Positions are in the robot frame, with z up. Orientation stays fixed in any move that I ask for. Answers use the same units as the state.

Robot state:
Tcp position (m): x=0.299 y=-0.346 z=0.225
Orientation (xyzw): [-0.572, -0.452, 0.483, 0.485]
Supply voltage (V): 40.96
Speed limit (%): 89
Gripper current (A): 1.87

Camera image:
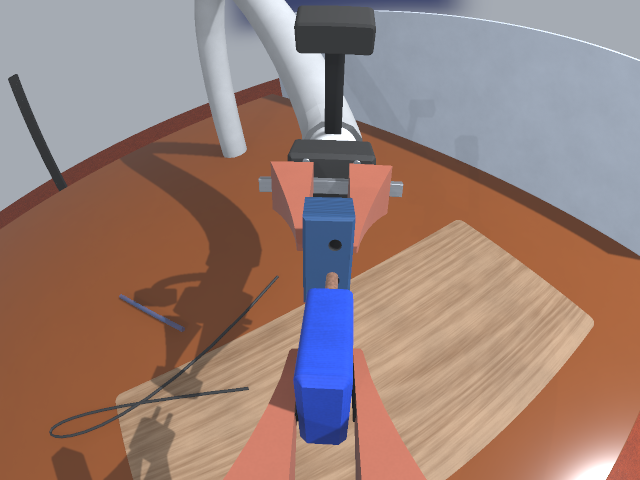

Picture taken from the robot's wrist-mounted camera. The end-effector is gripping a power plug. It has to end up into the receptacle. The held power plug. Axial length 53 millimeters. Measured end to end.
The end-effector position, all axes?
x=0.299 y=-0.346 z=0.225
